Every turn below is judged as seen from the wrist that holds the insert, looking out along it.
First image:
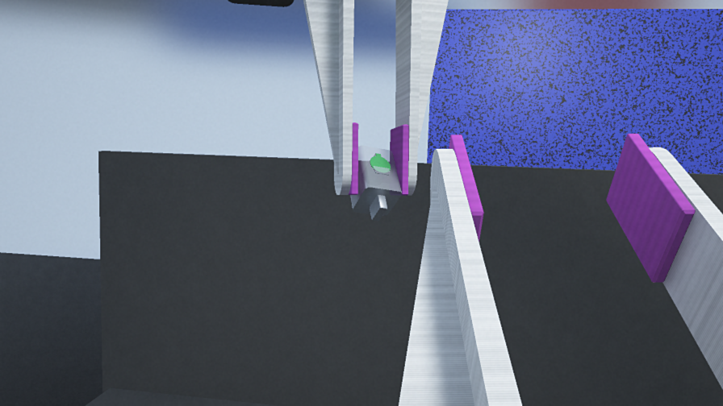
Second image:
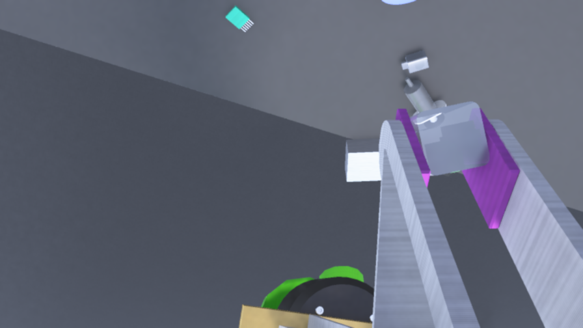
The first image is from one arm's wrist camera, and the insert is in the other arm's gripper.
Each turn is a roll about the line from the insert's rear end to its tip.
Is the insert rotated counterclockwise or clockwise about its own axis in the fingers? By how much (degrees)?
Counterclockwise, 11 degrees
